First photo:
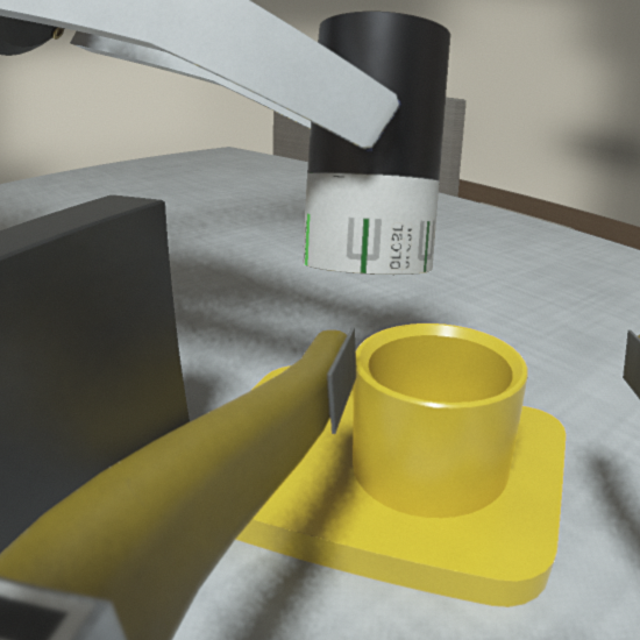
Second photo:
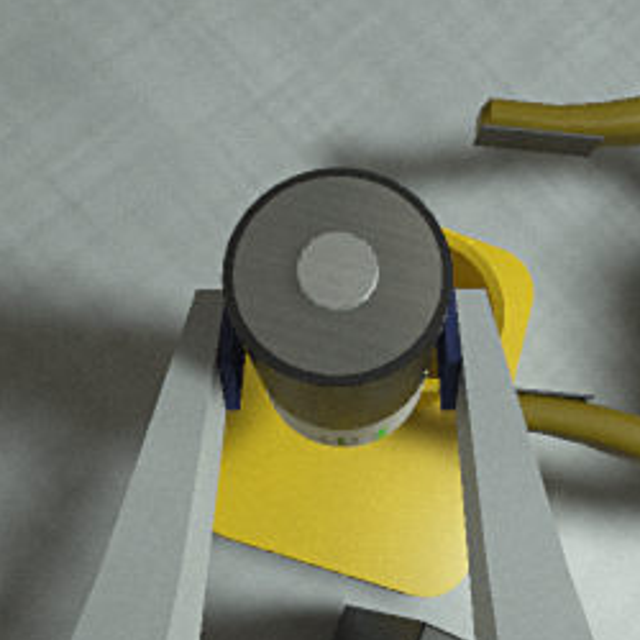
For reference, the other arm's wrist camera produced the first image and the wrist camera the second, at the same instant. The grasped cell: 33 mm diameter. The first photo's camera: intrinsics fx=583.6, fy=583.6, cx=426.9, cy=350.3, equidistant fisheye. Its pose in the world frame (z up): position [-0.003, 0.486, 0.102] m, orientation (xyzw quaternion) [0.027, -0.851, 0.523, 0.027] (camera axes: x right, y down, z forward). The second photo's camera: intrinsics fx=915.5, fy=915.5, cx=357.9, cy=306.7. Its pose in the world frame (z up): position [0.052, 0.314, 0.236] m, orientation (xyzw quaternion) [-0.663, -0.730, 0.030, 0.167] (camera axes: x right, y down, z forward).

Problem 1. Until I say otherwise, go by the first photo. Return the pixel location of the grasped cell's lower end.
(367, 266)
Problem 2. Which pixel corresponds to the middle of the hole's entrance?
(441, 359)
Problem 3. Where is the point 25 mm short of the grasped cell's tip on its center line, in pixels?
(373, 167)
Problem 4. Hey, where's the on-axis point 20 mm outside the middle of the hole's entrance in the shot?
(449, 277)
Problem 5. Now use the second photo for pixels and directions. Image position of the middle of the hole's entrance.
(427, 305)
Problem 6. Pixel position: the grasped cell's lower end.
(344, 367)
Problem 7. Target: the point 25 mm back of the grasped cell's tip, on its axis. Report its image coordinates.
(342, 336)
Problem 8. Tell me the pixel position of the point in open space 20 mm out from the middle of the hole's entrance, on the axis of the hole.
(453, 279)
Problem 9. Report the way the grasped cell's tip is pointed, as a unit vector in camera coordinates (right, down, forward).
[0.00, 0.28, 0.96]
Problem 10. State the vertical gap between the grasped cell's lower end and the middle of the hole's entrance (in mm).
14
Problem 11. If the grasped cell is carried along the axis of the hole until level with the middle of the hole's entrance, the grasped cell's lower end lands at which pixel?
(332, 380)
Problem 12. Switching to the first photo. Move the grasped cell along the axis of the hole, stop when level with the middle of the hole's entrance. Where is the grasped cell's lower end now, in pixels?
(365, 316)
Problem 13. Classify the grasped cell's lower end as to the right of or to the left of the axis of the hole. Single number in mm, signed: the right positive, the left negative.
-19
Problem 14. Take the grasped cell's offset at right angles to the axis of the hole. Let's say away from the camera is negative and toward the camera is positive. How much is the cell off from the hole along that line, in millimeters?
-21 mm
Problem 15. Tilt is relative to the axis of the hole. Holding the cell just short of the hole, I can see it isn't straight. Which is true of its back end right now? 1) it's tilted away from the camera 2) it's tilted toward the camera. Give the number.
1
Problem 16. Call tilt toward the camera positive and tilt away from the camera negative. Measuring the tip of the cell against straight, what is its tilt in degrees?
+12°
